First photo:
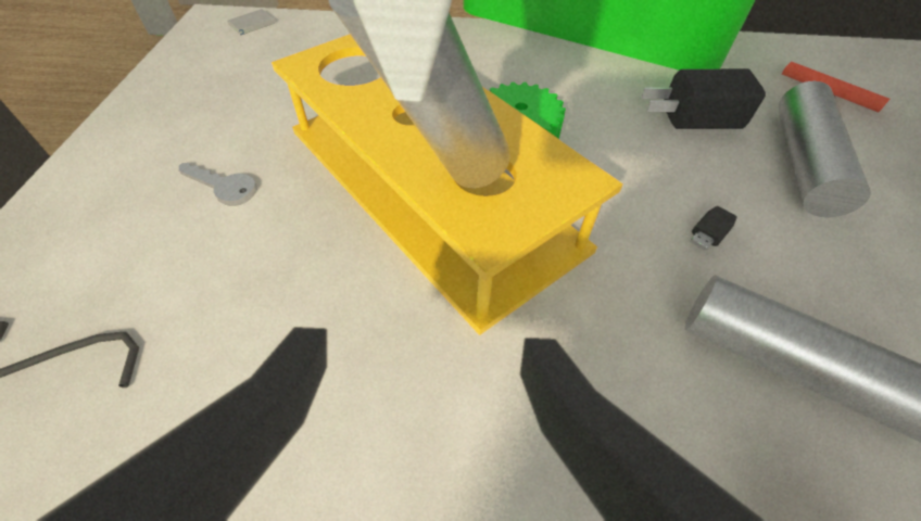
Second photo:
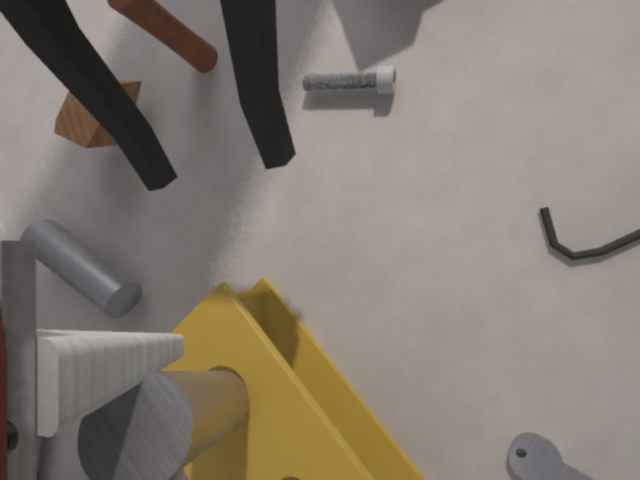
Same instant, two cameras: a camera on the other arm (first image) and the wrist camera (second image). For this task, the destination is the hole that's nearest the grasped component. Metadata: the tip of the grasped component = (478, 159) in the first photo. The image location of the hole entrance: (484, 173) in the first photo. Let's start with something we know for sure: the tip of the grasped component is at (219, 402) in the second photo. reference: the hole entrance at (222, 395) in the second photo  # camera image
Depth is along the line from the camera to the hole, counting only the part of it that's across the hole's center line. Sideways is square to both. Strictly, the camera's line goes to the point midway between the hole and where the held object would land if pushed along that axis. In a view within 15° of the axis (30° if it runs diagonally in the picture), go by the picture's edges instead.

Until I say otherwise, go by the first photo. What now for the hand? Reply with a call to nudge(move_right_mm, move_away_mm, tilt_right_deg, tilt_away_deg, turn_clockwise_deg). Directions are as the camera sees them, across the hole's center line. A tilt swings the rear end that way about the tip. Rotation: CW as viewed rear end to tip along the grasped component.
nudge(2.6, -0.2, 20, 18, 0)
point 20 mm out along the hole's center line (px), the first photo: (487, 131)
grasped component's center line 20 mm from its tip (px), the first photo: (461, 128)
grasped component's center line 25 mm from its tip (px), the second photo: (203, 407)
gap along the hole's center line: 6.7 mm
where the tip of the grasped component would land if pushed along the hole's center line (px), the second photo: (228, 396)
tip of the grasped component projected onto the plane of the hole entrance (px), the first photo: (477, 172)

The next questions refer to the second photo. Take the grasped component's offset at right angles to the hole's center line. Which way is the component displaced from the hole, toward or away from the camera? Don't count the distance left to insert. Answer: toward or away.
toward

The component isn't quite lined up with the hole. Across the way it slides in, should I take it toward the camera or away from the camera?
away
